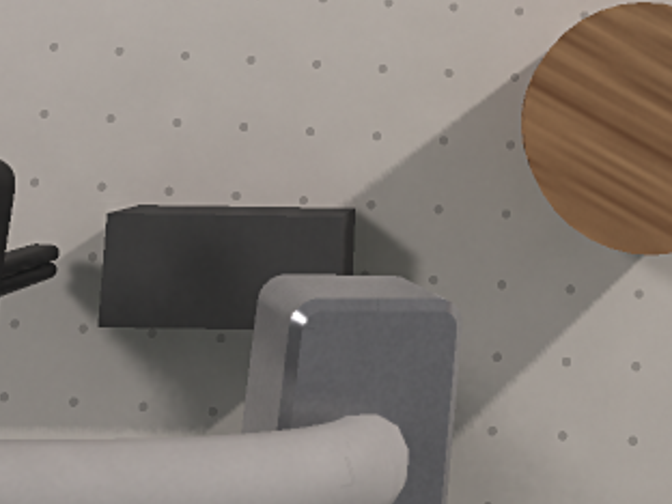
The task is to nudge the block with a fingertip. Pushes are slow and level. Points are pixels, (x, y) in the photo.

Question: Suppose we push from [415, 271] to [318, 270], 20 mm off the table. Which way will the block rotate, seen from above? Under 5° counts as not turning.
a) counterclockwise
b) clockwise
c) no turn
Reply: c
